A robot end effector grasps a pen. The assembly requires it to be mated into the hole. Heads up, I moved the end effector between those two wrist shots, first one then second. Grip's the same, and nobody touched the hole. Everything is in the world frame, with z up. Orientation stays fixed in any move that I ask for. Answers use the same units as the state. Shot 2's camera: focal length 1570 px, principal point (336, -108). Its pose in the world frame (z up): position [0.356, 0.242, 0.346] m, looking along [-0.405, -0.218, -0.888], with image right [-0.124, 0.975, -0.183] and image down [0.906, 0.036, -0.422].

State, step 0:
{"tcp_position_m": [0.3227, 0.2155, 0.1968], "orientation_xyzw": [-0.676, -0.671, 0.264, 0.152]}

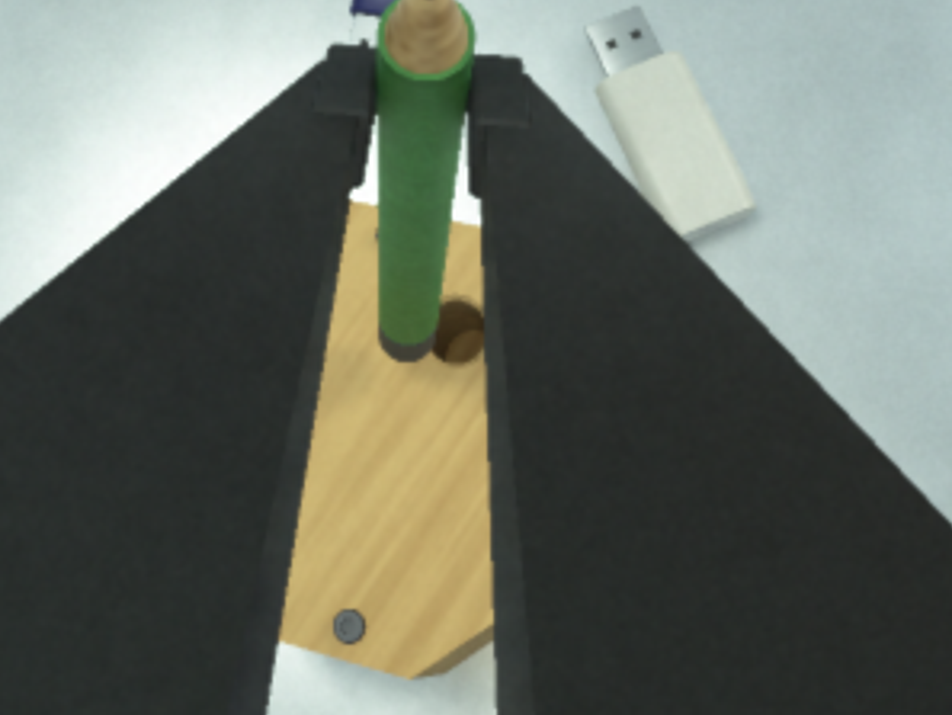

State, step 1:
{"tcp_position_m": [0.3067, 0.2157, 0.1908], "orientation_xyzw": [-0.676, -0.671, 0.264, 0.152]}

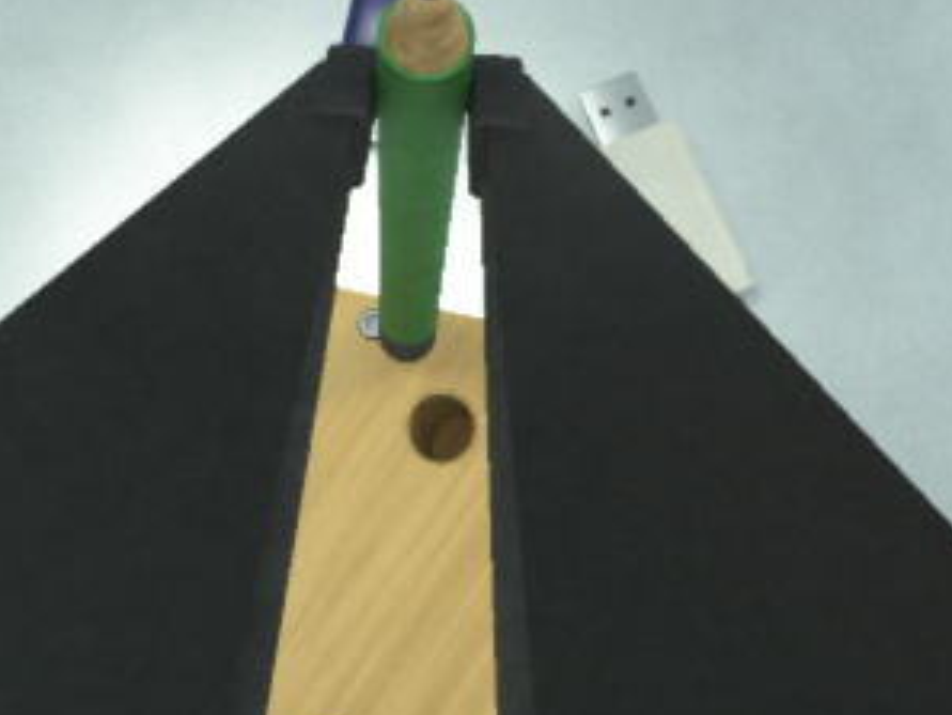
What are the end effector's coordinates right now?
[0.3067, 0.2157, 0.1908]

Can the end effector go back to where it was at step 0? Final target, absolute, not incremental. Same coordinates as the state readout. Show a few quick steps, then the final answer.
Now at [0.3067, 0.2157, 0.1908]
Move by [0.0160, -0.0002, 0.0060]
x: 0.3067 + 0.0160 = 0.3227
y: 0.2157 - 0.0002 = 0.2155
z: 0.1908 + 0.0060 = 0.1968
Answer: [0.3227, 0.2155, 0.1968]
